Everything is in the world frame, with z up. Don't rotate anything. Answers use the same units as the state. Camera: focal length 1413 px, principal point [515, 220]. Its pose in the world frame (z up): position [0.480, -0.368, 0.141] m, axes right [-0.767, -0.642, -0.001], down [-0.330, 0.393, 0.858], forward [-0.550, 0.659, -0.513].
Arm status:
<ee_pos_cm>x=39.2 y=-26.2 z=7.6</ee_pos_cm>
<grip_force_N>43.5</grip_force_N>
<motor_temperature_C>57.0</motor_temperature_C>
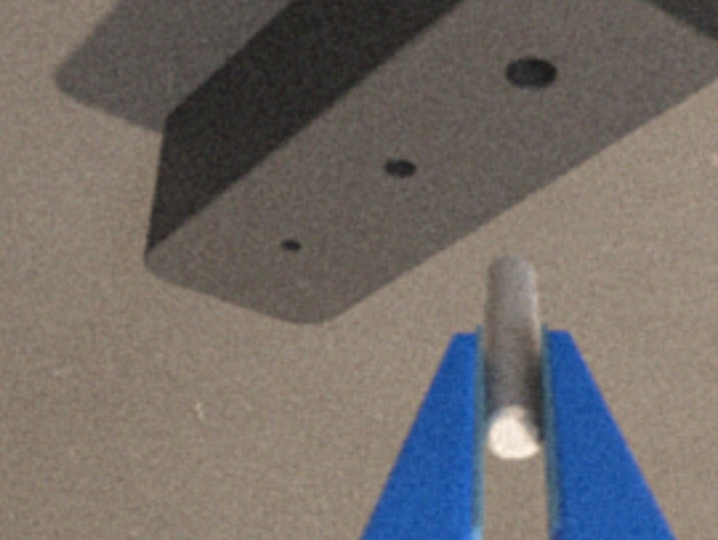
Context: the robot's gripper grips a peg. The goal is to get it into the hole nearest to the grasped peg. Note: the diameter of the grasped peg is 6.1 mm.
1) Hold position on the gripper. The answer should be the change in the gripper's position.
x=0.0 y=0.0 z=0.0
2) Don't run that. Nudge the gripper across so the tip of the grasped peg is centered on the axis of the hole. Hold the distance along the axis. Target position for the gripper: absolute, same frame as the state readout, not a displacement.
x=39.0 y=-26.4 z=7.6
